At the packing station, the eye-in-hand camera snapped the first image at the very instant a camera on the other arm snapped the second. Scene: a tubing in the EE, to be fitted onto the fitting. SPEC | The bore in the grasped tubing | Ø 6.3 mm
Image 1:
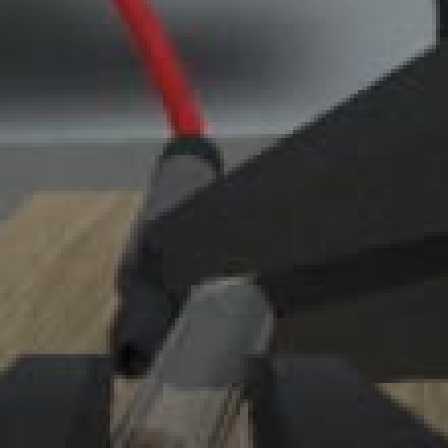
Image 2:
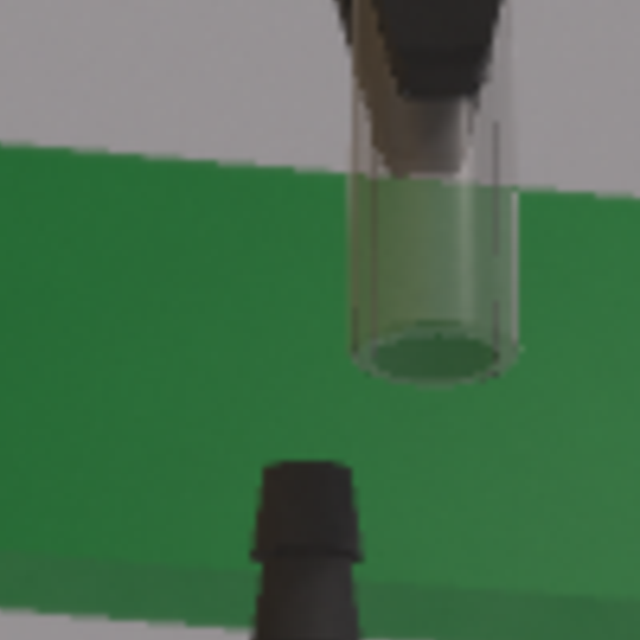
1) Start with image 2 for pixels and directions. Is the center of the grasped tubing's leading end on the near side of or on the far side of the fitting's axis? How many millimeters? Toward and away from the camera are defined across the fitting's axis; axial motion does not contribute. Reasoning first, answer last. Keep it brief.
Image 2: leading end at [435, 358], fitting at [307, 469]
Image 1: leading end at [229, 316], fitting at [129, 358]
Let g be the gap along the axis, d the offset away from image 2's camera, and s the offset to the right in image 2
s ≈ 6.5 mm
In image 2 it looks 5.6 mm out along the axis: 0.98 g - 0.22 d = 5.6
In image 1 it looks 8.0 mm across the axis (right is positive): -0.96 d - 0.27 s = 8.0
Solving: g = 3.4 mm, d = -10.2 mm
Final answer: 10.2 mm to the near side
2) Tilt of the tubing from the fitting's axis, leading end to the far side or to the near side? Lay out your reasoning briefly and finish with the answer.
Leading end at [435, 358]
10 mm back along its center line: [433, 175]
If it were straight, that would be at [434, 166]
The difference has a component of 7.3 px to the far side
At about 6.17 px/mm, that's 7.3 / 6.17 = 1.2 mm
Its tail end leans asin(1.2 / 10) = 7° that way, so its leading end points to the near side
Final answer: Near side
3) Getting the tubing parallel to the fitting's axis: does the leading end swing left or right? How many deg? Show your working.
Leading end at [435, 358]
10 mm back along its center line: [433, 175]
If it were straight, that would be at [434, 166]
The difference has a component of 0.2 px left
At about 19.73 px/mm, that's 0.2 / 19.73 = 0.0 mm
Its tail end leans asin(0.0 / 10) = 0° that way
Final answer: 0°
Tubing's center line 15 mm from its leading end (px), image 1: [197, 384]
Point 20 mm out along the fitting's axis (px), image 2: [310, 109]
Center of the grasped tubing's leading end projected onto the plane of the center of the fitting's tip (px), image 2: [435, 425]
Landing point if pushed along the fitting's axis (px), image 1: [231, 303]
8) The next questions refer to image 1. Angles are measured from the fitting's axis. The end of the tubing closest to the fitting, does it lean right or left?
It leans right.
